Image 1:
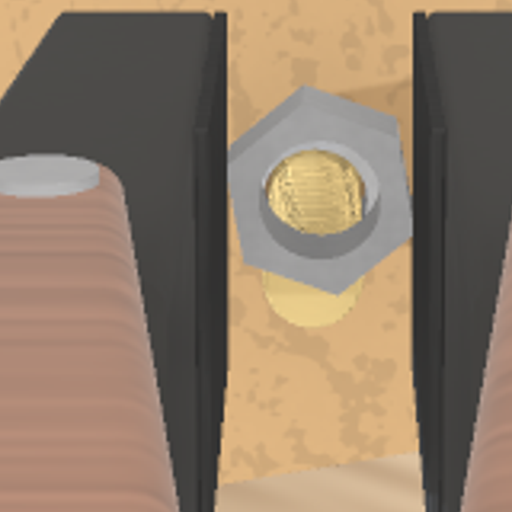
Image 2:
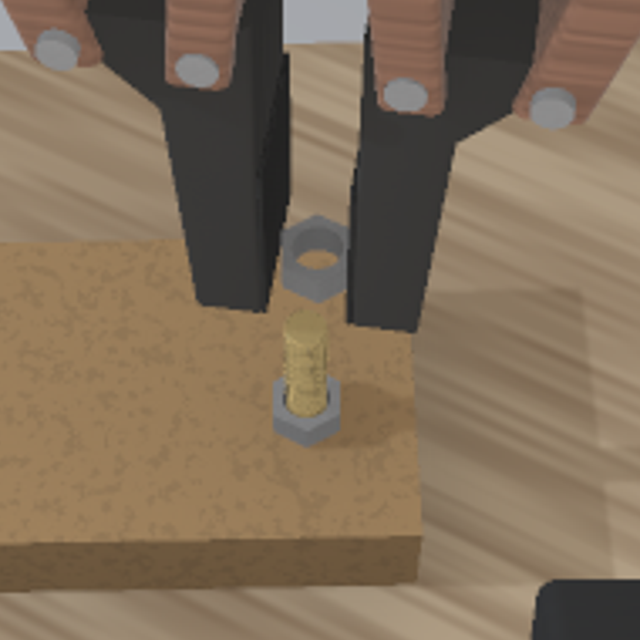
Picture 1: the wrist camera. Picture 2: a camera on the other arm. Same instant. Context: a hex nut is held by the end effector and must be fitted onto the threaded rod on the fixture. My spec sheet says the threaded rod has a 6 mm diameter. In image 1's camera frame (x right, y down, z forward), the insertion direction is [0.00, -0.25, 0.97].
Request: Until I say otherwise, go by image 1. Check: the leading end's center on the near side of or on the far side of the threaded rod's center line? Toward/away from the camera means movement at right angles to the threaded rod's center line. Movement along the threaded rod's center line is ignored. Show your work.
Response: Image 1: leading end at (321, 177), threaded rod at (313, 281)
Image 2: leading end at (317, 270), threaded rod at (306, 327)
Let g be the gap along the axis, d the offset away from image 1's camera, and s the offset to the right in image 1
s ≈ 0.4 mm
In image 1 it looks -5.9 mm out along the axis: 0.29 g + 0.96 d = -5.9
In image 2 it looks 7.5 mm out along the axis: 0.55 g - 0.82 d - 0.15 s = 7.5
Solving: g = 3.2 mm, d = -7.1 mm
Answer: Near side
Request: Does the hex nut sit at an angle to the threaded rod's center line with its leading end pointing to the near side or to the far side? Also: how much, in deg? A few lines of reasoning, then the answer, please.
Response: Leading end at (321, 177)
10 mm back along its center line: (319, 224)
If it were straight, that would be at (320, 224)
The difference has a component of 0.0 px to the near side
At about 18.05 px/mm, that's 0.0 / 18.05 = 0.0 mm
Its rear end leans asin(0.0 / 10) = 0° that way
Answer: 0 degrees
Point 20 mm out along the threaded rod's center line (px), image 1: (310, 392)
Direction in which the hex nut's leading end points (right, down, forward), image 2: [0.03, 0.46, 0.89]
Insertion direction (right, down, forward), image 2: [0.02, 0.46, 0.89]
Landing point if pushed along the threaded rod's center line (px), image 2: (317, 284)
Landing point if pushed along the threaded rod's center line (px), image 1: (321, 163)
